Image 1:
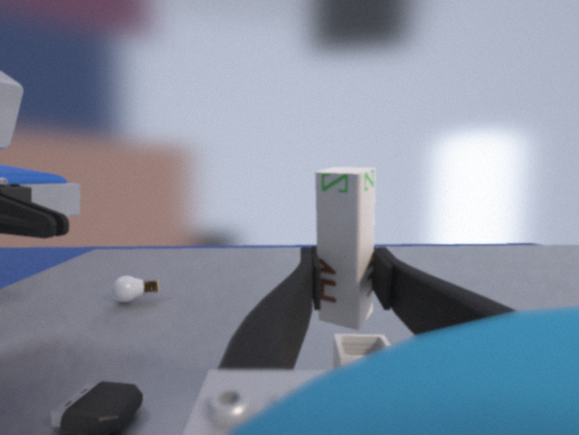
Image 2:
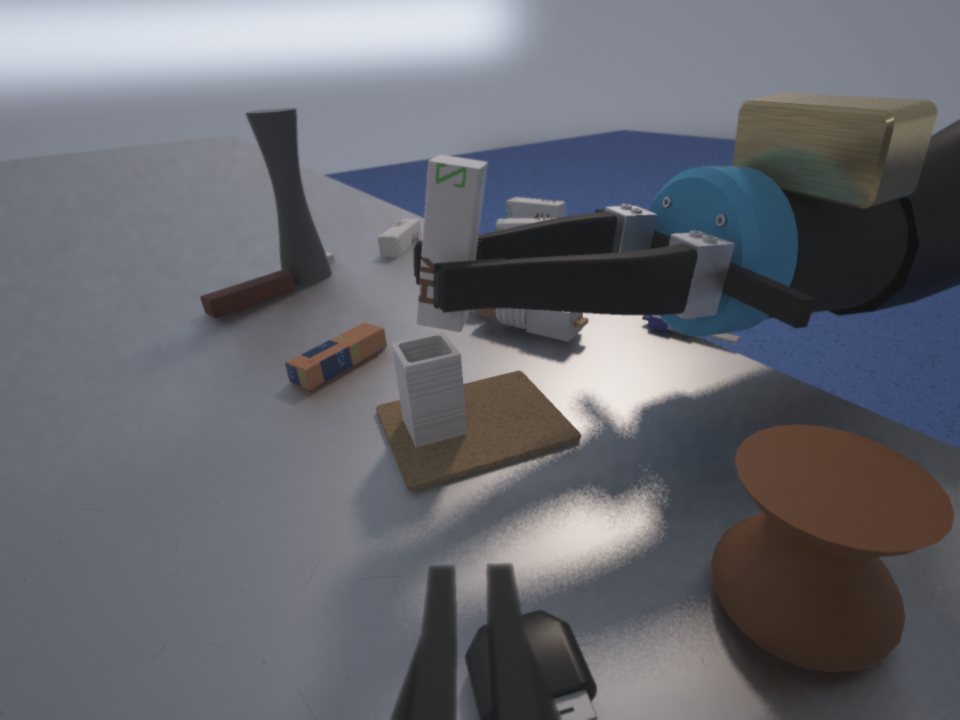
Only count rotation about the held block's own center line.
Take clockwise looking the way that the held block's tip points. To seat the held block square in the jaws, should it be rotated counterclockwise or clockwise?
counterclockwise

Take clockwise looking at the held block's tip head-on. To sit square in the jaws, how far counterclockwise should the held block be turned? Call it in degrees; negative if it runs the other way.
-29.9

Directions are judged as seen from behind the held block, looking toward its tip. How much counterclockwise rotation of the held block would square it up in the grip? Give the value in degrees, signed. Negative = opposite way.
29.9

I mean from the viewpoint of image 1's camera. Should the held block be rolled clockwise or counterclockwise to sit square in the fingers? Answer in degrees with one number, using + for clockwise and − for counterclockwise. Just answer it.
-29.9
